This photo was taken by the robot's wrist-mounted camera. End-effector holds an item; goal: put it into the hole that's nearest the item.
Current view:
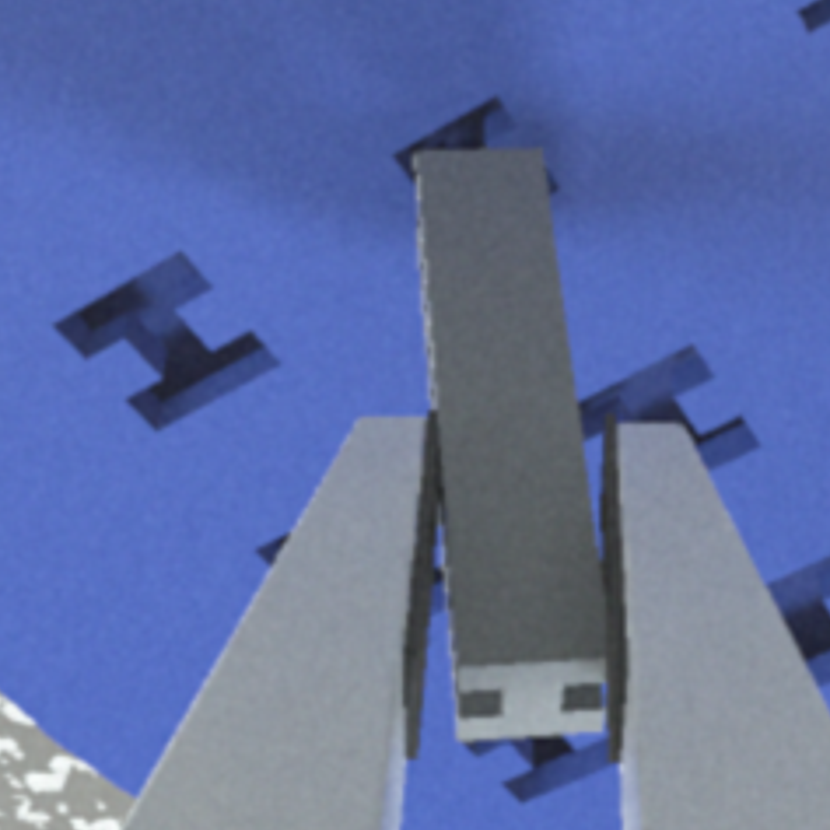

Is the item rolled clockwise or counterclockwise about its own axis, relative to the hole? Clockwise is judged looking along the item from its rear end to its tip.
Clockwise
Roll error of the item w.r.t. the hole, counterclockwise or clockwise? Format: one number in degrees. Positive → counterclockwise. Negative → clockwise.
-32.6
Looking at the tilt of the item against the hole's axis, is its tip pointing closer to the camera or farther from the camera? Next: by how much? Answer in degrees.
Closer, 14.0°
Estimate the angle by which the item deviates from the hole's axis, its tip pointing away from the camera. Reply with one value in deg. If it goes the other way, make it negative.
-14.0
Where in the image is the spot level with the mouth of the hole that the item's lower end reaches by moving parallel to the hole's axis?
[477, 172]
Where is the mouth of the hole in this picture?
[477, 172]
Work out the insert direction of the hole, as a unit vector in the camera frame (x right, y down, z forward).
[-0.06, -0.68, 0.74]
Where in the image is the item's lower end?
[477, 195]
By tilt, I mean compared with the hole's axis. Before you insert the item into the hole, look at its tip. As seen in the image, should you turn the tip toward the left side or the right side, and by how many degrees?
The right side, 2.9 degrees
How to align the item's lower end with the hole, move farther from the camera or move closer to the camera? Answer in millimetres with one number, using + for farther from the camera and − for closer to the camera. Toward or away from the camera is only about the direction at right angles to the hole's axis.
0.0
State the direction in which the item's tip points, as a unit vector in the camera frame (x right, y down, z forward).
[-0.11, -0.83, 0.55]
